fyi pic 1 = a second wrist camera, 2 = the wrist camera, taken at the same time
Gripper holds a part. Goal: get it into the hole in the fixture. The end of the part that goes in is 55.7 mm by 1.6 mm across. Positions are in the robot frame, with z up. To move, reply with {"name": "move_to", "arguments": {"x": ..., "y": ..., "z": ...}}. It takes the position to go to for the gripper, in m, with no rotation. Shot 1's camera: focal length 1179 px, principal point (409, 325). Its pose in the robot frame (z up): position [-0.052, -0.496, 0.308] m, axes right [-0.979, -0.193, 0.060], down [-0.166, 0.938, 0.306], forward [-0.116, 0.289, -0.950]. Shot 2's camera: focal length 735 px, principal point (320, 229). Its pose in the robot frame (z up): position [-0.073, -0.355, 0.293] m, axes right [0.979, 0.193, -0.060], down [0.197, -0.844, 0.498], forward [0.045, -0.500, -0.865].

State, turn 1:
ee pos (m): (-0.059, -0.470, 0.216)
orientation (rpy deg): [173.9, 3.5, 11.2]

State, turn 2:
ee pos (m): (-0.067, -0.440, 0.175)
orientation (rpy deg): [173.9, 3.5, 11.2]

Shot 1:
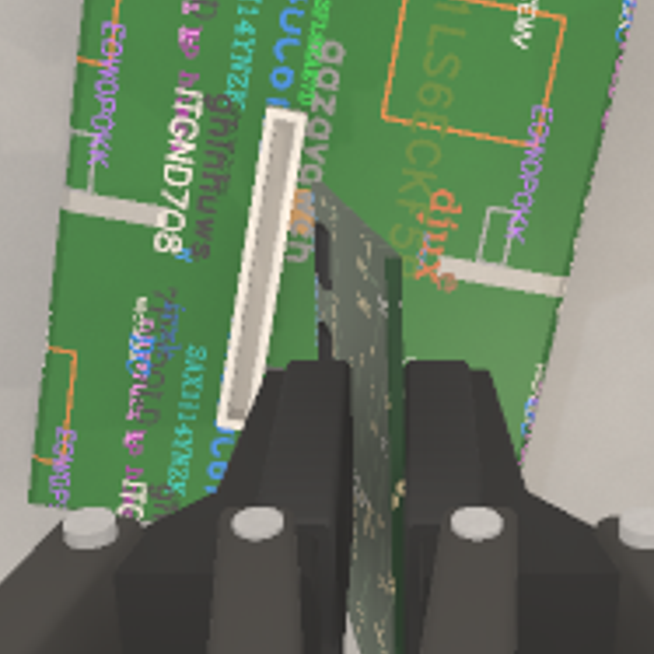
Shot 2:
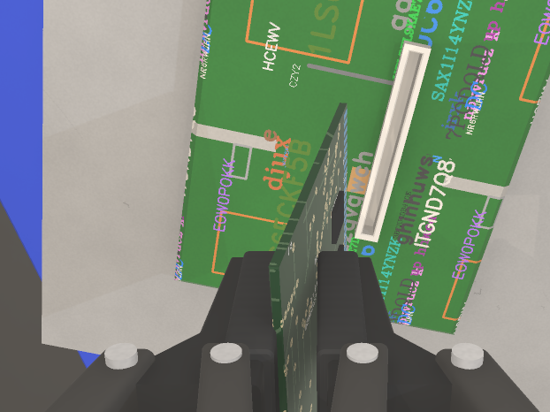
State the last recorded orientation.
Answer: [173.9, 3.5, 11.2]

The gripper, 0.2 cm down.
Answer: {"name": "move_to", "arguments": {"x": -0.067, "y": -0.440, "z": 0.173}}
